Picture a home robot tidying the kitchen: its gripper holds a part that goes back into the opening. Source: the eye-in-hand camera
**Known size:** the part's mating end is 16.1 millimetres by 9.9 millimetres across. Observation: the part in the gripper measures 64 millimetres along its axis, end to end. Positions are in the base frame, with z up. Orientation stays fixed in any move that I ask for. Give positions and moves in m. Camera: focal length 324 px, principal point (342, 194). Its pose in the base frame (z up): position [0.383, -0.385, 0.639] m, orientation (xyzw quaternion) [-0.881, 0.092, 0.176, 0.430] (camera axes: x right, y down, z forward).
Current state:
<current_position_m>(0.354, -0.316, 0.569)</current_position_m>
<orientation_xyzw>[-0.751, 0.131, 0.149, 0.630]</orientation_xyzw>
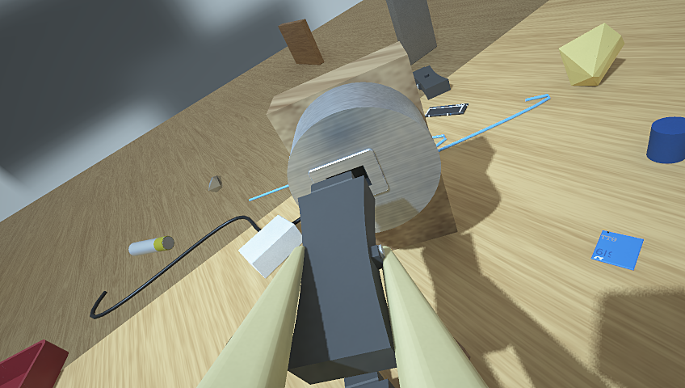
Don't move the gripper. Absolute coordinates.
(0.354, -0.316, 0.569)

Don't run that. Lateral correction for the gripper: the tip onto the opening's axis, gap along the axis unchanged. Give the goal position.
(0.355, -0.316, 0.558)
